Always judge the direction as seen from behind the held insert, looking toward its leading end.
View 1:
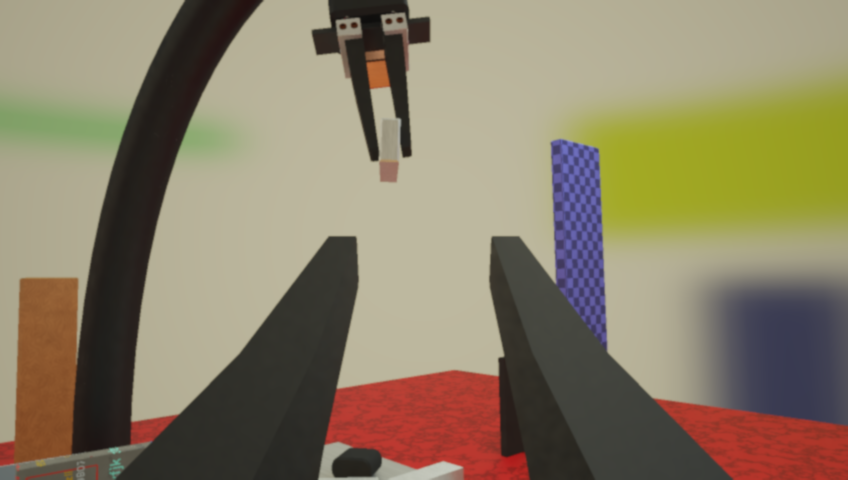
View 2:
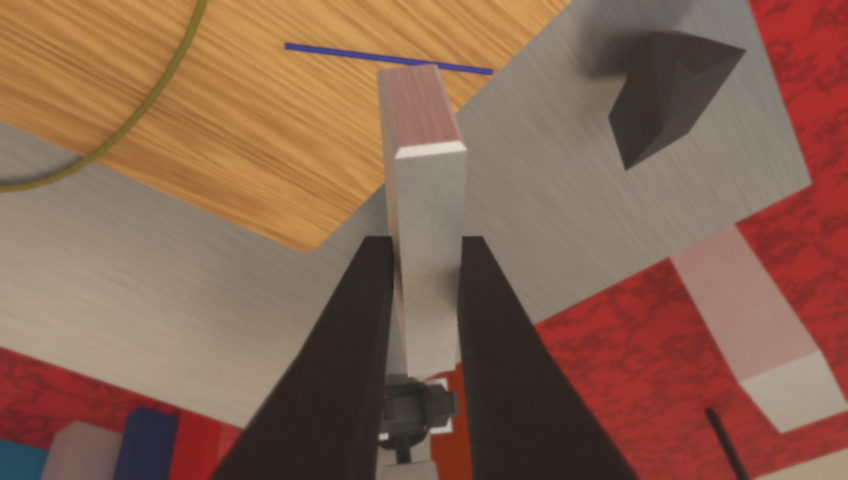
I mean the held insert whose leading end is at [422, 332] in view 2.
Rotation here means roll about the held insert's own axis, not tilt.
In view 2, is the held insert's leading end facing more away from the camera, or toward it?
Away
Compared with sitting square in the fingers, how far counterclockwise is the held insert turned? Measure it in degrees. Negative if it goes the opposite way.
10
